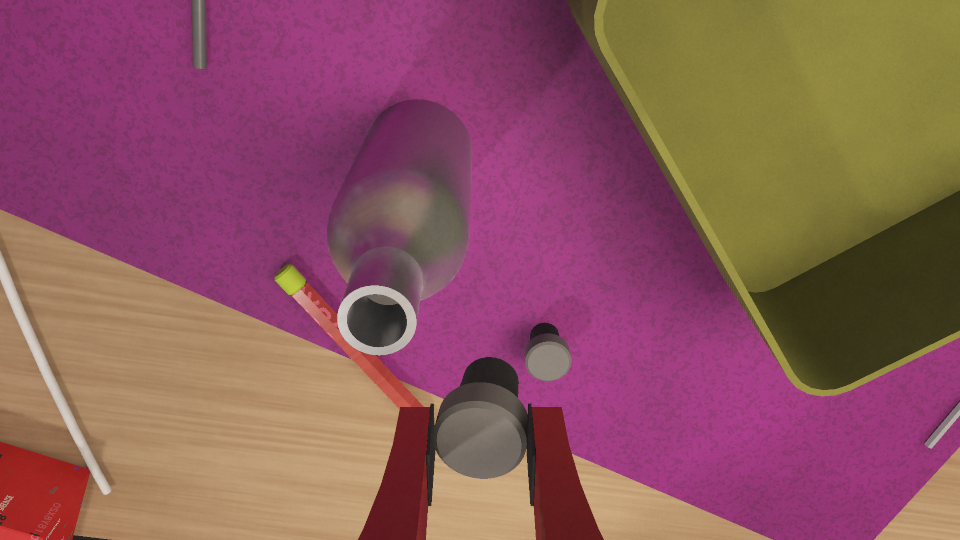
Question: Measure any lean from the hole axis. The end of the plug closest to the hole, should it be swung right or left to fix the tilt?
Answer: It should be swung left.

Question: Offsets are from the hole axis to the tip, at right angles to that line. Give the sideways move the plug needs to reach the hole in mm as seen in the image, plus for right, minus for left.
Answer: -28 mm

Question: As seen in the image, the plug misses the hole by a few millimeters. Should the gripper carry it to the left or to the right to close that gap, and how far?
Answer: To the left, 28 mm

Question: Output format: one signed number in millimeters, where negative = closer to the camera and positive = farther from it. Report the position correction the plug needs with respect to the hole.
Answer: -5

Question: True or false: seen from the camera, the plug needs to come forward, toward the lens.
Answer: True

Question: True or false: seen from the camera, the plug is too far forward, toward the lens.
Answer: False
